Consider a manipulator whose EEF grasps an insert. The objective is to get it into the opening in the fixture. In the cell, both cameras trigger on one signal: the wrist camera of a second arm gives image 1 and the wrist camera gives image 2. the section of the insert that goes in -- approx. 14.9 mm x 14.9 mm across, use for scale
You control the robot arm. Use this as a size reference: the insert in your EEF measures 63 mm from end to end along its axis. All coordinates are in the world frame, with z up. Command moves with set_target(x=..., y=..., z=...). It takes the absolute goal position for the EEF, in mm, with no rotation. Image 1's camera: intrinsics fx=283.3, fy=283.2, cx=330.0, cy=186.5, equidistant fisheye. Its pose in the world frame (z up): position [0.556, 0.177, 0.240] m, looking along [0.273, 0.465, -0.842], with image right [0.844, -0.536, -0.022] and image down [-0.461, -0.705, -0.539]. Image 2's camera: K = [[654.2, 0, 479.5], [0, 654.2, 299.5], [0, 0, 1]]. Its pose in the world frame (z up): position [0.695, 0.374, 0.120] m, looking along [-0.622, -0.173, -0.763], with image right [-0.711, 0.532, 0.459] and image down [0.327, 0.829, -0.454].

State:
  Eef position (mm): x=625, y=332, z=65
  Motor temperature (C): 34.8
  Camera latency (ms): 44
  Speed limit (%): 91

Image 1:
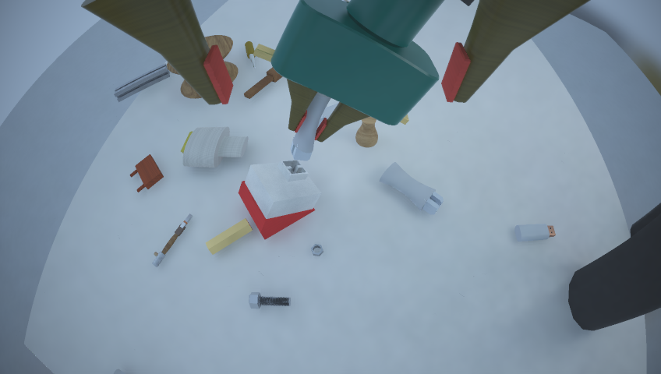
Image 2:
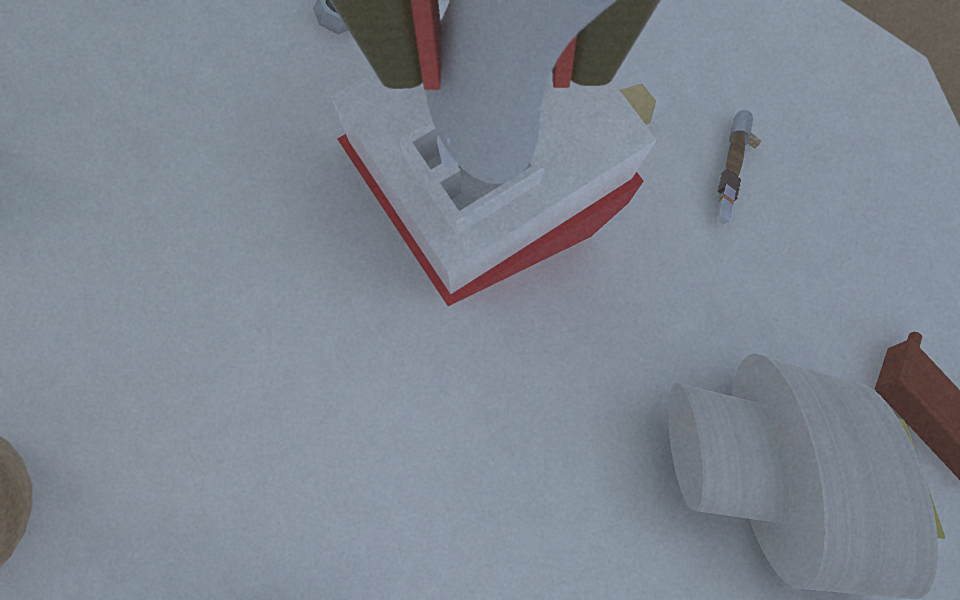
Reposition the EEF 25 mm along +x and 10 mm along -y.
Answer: set_target(x=650, y=322, z=65)

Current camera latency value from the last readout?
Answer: 44 ms
